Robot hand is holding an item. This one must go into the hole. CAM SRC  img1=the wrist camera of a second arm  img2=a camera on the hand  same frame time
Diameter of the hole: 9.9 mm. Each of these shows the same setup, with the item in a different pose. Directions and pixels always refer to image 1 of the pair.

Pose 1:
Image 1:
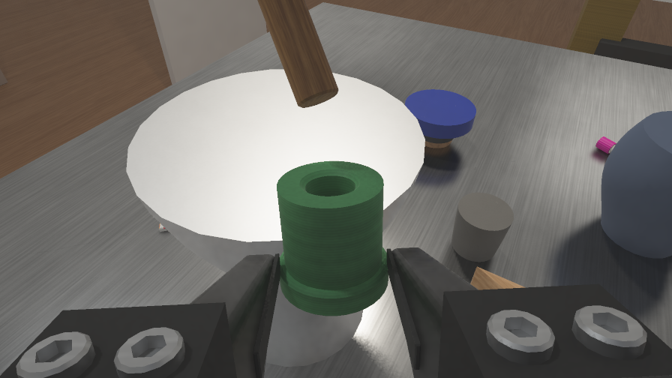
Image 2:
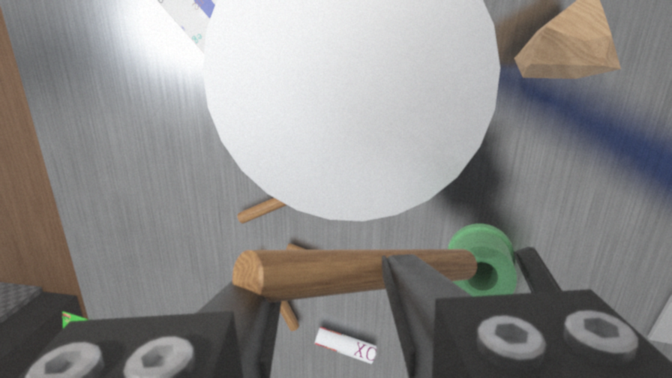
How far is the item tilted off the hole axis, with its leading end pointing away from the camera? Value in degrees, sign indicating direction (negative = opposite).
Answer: -26
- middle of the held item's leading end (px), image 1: x=319, y=100
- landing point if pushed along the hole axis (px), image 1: x=322, y=161
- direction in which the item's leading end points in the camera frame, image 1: [0.36, 0.93, 0.02]

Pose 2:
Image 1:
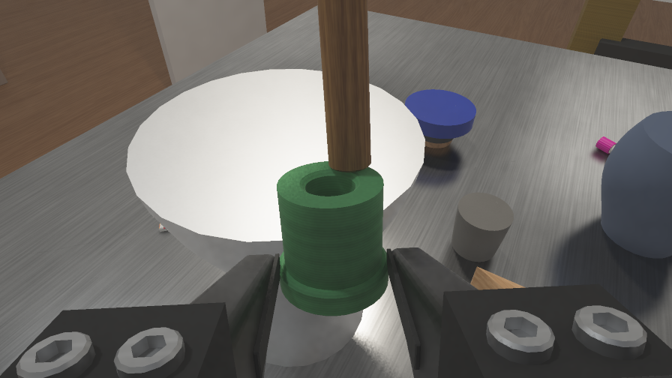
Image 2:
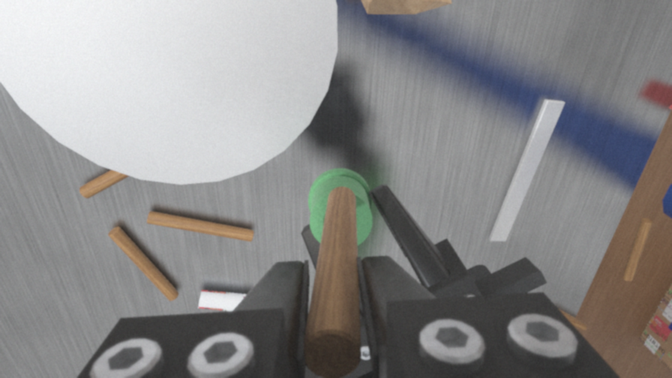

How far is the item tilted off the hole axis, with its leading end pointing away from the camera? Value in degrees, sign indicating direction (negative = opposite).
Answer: -3
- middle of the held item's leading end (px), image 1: x=349, y=165
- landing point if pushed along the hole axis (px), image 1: x=350, y=166
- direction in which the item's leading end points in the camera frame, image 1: [0.05, 0.91, 0.41]

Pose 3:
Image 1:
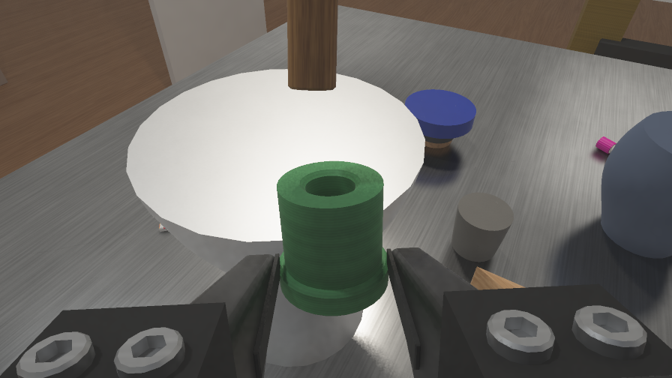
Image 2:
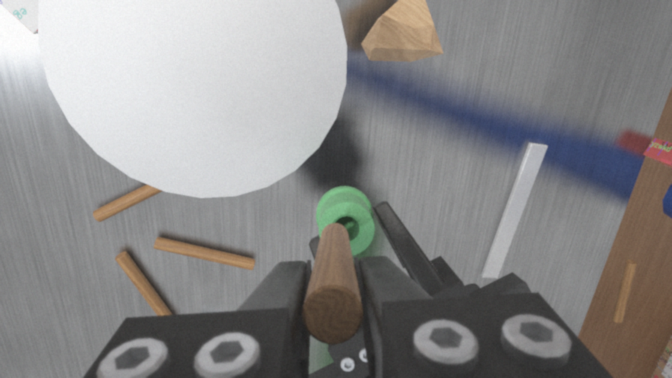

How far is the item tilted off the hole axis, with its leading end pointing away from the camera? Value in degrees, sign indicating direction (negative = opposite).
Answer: -9
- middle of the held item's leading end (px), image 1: x=312, y=88
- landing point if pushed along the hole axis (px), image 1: x=316, y=171
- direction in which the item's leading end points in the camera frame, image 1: [-0.03, 0.95, 0.31]

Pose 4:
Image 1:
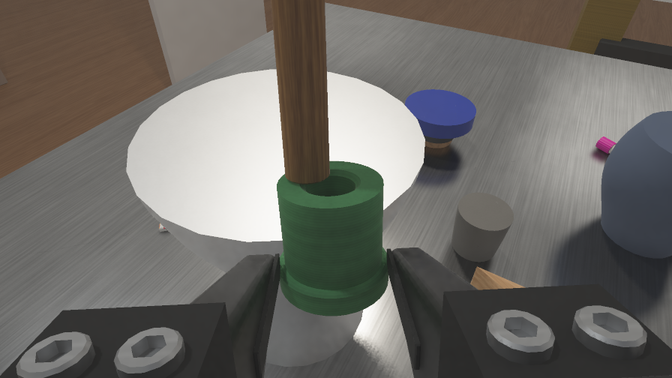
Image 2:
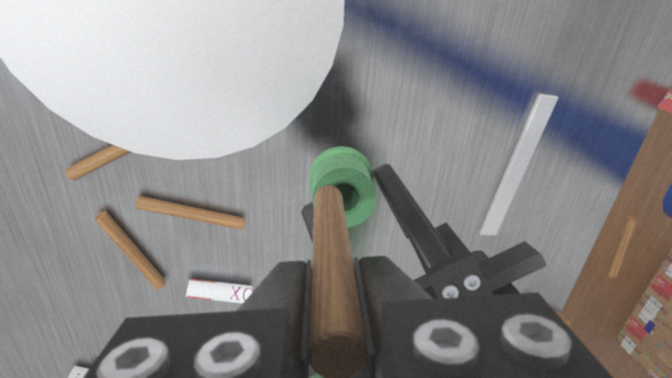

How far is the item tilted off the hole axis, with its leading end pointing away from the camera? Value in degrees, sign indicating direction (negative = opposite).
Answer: -1
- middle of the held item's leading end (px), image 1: x=307, y=175
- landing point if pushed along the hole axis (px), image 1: x=307, y=177
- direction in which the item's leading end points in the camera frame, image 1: [0.02, 0.90, 0.44]

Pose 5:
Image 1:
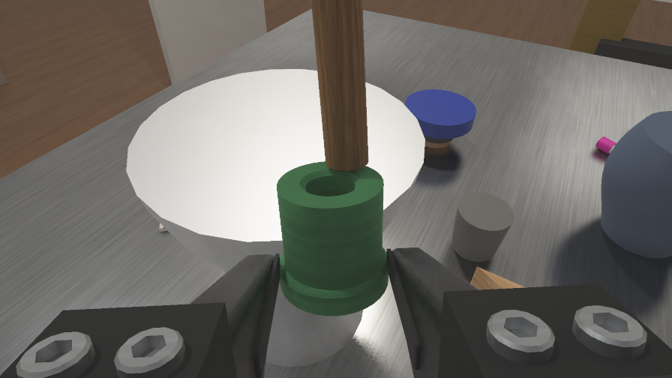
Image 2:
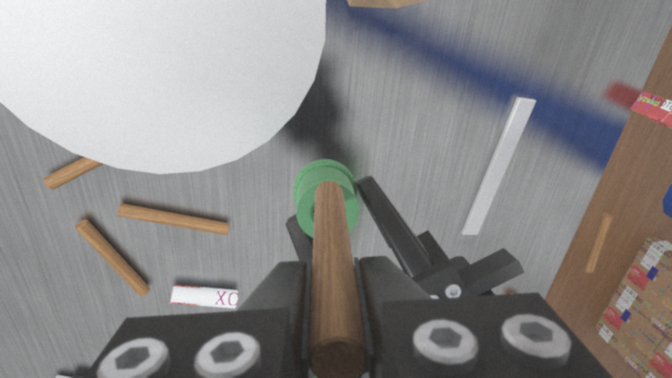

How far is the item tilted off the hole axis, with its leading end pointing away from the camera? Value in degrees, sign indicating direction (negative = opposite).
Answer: -1
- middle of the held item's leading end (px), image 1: x=347, y=164
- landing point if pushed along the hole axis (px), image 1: x=347, y=168
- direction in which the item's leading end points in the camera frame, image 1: [0.07, 0.90, 0.44]
